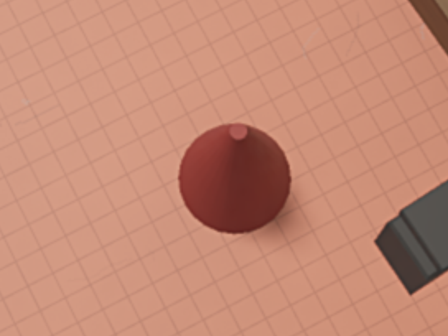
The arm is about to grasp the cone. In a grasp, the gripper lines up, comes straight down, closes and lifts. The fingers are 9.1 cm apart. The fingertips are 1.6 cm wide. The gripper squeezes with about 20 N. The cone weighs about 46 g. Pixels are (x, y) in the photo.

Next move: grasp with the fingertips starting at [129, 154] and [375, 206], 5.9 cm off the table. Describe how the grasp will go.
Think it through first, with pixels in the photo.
Way in: clear.
The fingers overlap it by 2.1 cm from their tips.
They meet a corner or a slope.
That's too steep for friction to hold.
Answer: It slips out as the fingers close.
